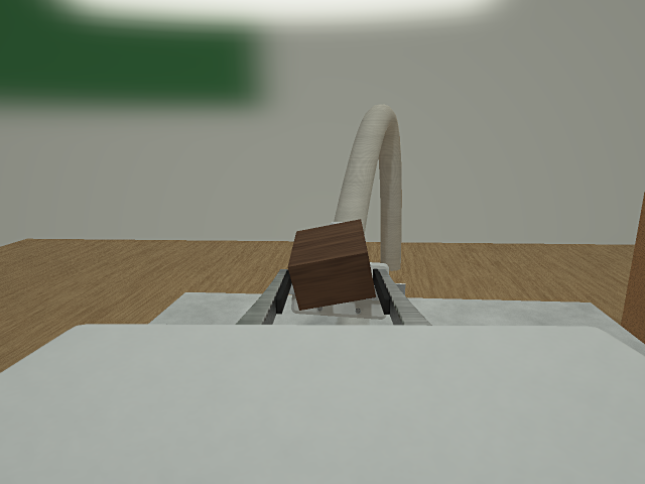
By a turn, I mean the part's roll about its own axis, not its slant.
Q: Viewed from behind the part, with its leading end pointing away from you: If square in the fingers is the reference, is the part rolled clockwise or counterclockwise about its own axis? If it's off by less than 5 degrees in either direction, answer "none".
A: Counterclockwise
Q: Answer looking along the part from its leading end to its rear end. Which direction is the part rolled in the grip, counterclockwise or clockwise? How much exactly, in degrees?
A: Clockwise, 11 degrees
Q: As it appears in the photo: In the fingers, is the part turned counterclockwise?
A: Yes
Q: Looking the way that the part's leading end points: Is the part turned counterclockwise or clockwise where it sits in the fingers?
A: Counterclockwise
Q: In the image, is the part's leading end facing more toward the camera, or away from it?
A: Away
